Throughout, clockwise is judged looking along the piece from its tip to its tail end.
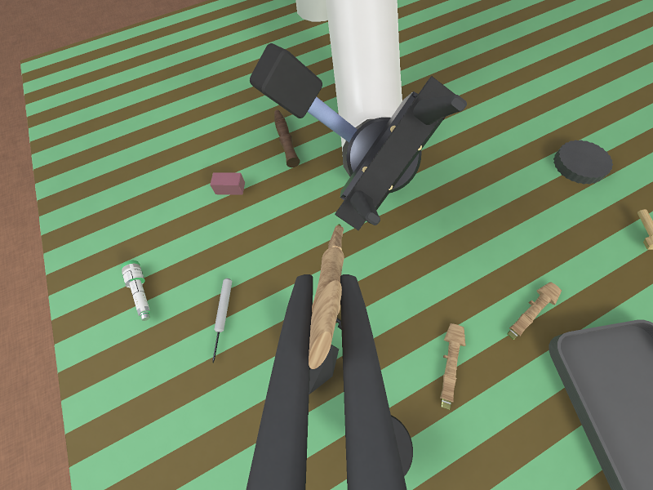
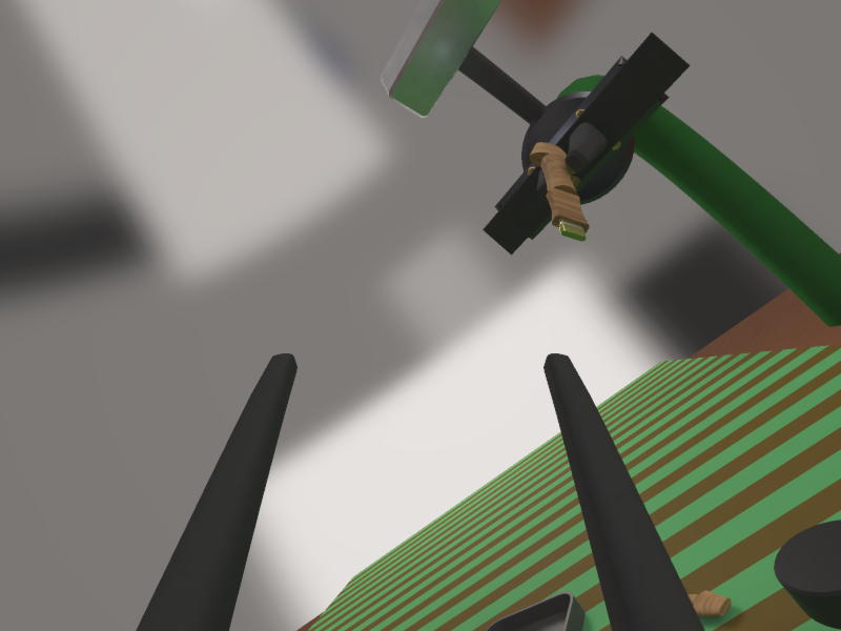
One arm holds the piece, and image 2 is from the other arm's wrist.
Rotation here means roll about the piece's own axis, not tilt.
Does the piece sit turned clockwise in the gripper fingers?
no
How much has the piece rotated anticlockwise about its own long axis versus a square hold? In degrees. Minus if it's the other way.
19
